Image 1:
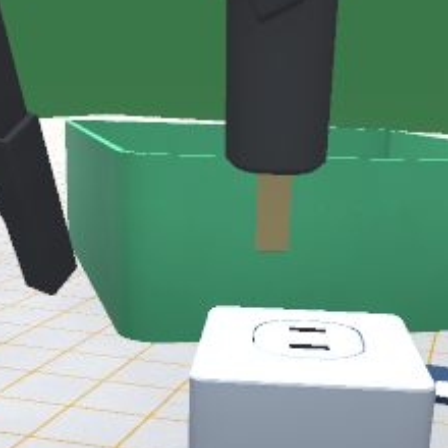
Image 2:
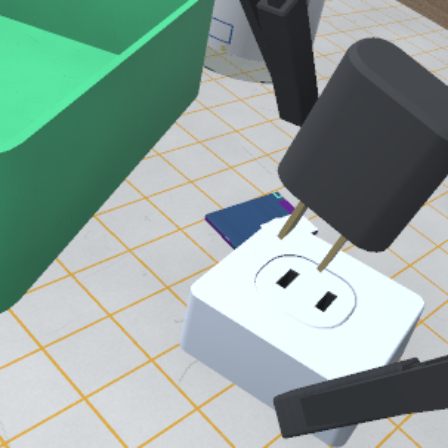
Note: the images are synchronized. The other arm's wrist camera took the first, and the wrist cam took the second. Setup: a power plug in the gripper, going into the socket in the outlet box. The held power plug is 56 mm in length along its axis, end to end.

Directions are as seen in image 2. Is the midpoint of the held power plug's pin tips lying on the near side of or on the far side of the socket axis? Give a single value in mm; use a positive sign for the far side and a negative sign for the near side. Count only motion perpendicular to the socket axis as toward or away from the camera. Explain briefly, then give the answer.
Image 2: tip at (304, 249), socket at (306, 289)
Image 1: tip at (271, 237), socket at (308, 338)
Let g be the gap along the axis, d the offset away from image 2's camera, and s the offset to the right in image 2
s ≈ -3.9 mm
In image 2 it looks 9.4 mm out along the axis: 0.73 g + 0.68 d + 0.01 s = 9.4
In image 1 it looks -8.7 mm across the axis (right is positive): 0.93 d + 0.37 s = -8.7
Solving: g = 20.2 mm, d = -7.8 mm
Answer: -7.8
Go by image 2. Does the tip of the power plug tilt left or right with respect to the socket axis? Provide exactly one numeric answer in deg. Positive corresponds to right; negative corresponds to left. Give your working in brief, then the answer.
Tip at (304, 249)
50 mm back along its center line: (405, 105)
If it were straight, that would be at (359, 75)
The difference has a component of 52.9 px right
At about 4.73 px/mm, that's 52.9 / 4.73 = 11.2 mm
Its top leans asin(11.2 / 50) = 13° that way, so its tip points left
Answer: -13
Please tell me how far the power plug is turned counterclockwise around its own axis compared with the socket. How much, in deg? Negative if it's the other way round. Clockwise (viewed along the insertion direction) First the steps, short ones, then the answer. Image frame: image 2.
Across its tip, its midline runs from (282, 231) to (326, 267)
Matched to the socket, that would run from (283, 230) to (325, 267)
So it's rolled about 1° counterclockwise
Answer: +1
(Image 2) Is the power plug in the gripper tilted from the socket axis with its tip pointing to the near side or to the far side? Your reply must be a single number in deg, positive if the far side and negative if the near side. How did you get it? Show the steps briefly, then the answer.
If it were straight, the power plug would be seen about 50° from end-on
It's seen about 46° from end-on
Its top leans 50 - 46 = 4° to the near side, so its tip points to the far side
Answer: +4
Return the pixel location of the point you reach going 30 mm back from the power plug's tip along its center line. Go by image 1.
(277, 83)
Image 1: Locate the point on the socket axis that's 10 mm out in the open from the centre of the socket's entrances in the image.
(311, 290)
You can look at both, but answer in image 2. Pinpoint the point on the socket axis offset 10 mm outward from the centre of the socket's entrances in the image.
(315, 263)
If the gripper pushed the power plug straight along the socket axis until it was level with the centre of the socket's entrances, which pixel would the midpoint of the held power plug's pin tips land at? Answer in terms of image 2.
(286, 304)
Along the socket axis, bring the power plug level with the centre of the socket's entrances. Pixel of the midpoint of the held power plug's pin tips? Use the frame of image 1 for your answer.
(266, 334)
